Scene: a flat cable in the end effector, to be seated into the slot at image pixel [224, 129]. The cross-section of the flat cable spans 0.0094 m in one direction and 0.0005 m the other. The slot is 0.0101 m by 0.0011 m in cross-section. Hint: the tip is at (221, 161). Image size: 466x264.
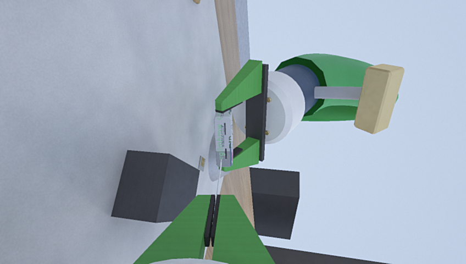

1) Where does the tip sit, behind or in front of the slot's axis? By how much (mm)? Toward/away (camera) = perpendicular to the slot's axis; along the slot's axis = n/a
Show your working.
Tip at (221, 161), slot at (224, 129)
Gap along the axis ≈ 24.9 mm
Pushed straight in, it lands at (223, 143)
Its miss has a component of 14.5 px away from the viewer
Scale that way ≈ 1.16 px/mm
Offset = 14.5 / 1.16 = 12.5 mm
So: Behind, 12.5 mm
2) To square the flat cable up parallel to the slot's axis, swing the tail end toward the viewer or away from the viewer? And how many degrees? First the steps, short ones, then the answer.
If it were straight, the flat cable would be seen about 34° from end-on
It's seen about 36° from end-on
Its tail end leans 36 - 34 = 2° away from the viewer, so its tip points toward the viewer
So: Toward, 2°
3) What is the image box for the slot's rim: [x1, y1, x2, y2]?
[223, 123, 225, 135]
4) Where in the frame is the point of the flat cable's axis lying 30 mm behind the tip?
(217, 191)
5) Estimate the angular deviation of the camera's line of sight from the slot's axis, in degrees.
26°
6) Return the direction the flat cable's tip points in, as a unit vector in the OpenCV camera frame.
[0.03, -0.49, 0.87]
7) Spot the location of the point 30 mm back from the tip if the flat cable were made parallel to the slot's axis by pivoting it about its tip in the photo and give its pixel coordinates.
(217, 190)
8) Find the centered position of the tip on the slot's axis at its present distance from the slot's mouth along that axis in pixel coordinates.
(222, 145)
